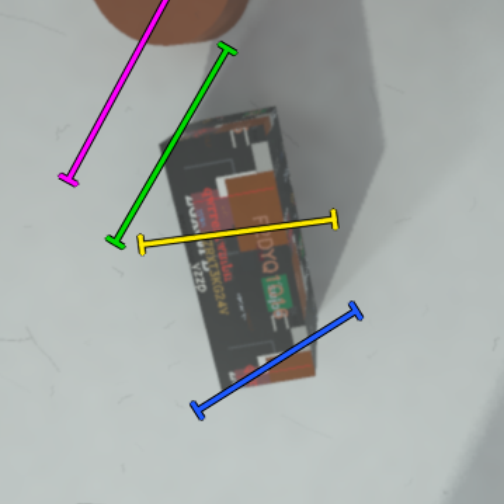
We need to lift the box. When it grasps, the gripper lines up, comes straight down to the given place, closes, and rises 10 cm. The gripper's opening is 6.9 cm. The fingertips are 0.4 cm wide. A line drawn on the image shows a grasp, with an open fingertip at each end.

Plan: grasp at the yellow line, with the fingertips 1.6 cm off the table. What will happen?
It's held firmly, and lifts cleanly.
